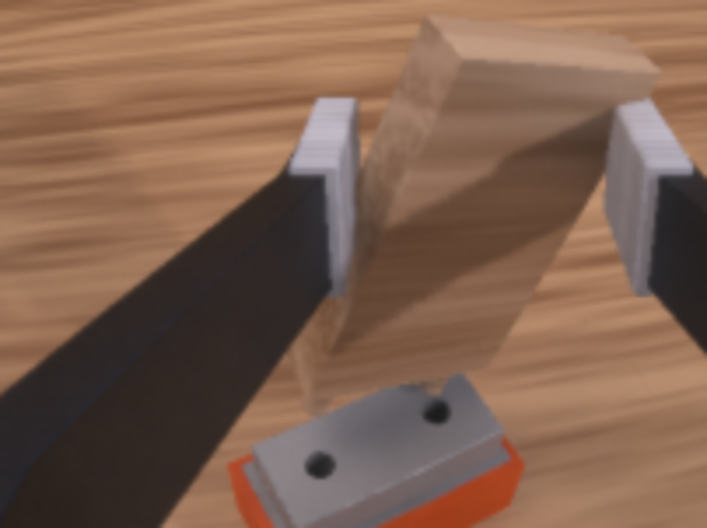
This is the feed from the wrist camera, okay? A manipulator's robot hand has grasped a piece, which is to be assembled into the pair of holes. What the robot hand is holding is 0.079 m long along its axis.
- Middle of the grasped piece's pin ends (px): [372, 397]
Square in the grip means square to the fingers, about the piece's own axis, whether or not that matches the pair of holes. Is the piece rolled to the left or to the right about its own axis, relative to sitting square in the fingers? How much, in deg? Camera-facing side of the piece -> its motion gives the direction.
30.6° right
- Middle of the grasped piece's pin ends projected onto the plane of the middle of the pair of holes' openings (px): [371, 415]
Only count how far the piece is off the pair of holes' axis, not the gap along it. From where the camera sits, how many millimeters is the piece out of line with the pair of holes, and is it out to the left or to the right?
1.8 mm, to the left
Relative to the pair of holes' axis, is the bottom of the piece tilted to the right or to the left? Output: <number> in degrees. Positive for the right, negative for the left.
-15.9
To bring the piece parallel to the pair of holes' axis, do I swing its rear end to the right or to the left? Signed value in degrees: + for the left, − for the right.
15.9
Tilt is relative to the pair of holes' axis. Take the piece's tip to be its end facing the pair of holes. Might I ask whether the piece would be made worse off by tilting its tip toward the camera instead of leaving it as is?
Yes
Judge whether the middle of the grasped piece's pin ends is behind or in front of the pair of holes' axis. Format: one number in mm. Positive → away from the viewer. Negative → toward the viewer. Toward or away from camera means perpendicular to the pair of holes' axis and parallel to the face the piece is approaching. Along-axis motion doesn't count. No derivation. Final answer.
5.1
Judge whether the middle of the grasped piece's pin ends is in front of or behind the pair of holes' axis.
Behind
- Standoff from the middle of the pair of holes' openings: 6.7 mm
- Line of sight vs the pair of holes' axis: 28.5°
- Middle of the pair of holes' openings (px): [379, 438]
